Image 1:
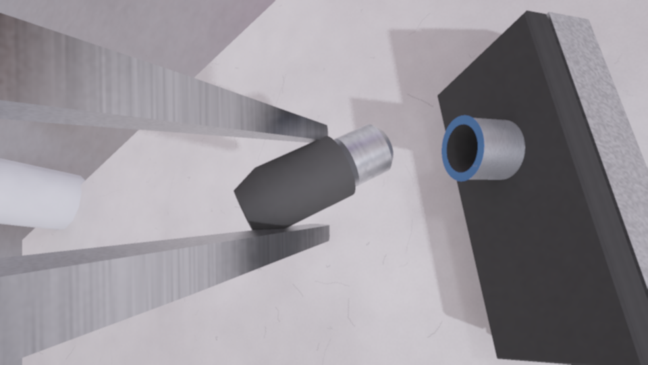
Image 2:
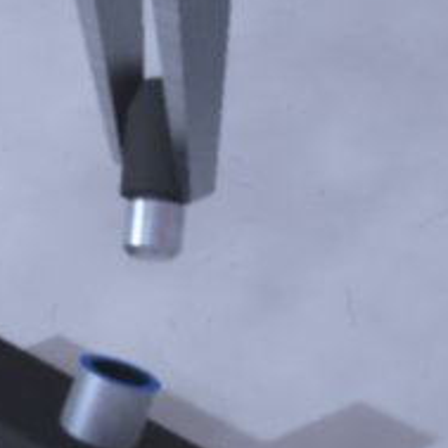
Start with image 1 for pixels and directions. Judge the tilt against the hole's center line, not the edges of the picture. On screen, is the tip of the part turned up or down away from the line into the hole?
up
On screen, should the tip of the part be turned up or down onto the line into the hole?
down
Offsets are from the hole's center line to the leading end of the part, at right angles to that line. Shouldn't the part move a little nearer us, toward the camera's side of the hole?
No
